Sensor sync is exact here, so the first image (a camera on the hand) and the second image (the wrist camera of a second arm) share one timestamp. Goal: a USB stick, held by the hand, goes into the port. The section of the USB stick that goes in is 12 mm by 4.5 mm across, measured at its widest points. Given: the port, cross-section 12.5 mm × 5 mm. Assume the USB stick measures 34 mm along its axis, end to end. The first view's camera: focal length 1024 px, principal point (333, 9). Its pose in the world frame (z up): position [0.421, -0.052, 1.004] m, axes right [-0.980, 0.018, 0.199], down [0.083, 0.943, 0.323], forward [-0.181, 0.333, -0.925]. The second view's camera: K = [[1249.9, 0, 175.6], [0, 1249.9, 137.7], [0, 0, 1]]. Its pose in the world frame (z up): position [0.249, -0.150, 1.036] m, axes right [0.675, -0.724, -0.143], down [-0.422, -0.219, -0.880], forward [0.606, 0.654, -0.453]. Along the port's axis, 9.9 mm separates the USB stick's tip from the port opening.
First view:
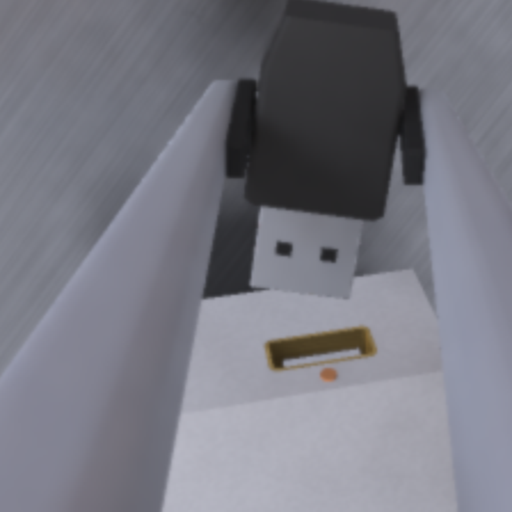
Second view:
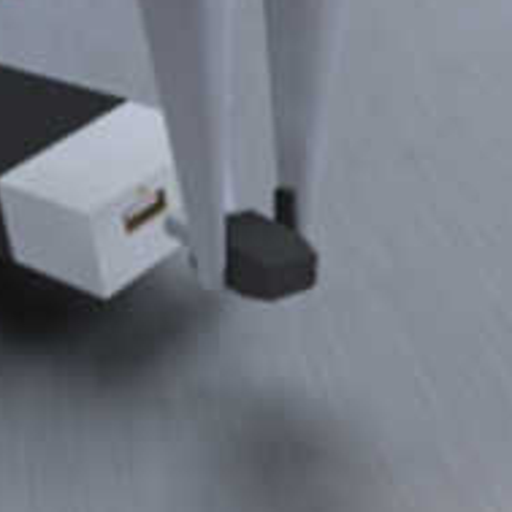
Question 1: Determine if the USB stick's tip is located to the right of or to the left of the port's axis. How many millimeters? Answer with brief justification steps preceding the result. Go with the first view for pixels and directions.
Tip at (300, 283), port at (320, 348)
Gap along the axis ≈ 9.9 mm
Pushed straight in, it lands at (304, 352)
Its miss has a component of 16.5 px to the left
Scale that way ≈ 8.07 px/mm
Offset = 16.5 / 8.07 = 2.0 mm
So: Left, 2.0 mm

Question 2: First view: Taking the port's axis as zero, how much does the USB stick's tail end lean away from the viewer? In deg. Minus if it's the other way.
2

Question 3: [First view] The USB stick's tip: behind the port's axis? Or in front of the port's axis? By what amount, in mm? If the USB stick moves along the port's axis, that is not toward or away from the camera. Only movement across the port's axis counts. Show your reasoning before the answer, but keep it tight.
The first view: tip at (300, 283), port at (320, 348)
The second view: tip at (185, 216), port at (145, 210)
Let g be the gap along the axis, d the offset away from the first view's camera, and s the offset to the right in the first view
s ≈ -2.0 mm
In the first view it looks 7.5 mm out along the axis: 0.79 g + 0.61 d + 0.01 s = 7.5
In the second view it looks -1.6 mm across the axis (down is positive): 0.84 d + 0.54 s = -1.6
Solving: g = 10.0 mm, d = -0.6 mm
So: In front, 0.6 mm

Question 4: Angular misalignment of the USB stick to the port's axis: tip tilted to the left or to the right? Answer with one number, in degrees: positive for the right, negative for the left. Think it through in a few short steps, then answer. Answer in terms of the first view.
Tip at (300, 283)
30 mm back along its center line: (336, 51)
If it were straight, that would be at (288, 53)
The difference has a component of 47.6 px to the right
At about 8.98 px/mm, that's 47.6 / 8.98 = 5.3 mm
Its tail end leans asin(5.3 / 30) = 10° that way, so its tip points to the left
So: -10

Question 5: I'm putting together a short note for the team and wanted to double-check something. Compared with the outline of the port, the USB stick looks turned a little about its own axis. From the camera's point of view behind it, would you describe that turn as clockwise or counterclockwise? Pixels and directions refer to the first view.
Clockwise

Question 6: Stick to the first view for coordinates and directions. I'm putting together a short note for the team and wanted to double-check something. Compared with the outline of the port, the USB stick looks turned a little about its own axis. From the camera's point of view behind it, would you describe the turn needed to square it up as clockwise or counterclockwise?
Counterclockwise
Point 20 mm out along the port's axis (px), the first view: (314, 207)
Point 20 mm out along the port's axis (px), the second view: (214, 234)
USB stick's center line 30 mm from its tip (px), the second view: (278, 269)
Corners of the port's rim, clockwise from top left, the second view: (124, 214), (163, 188), (166, 207), (127, 234)
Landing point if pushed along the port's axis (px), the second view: (151, 205)
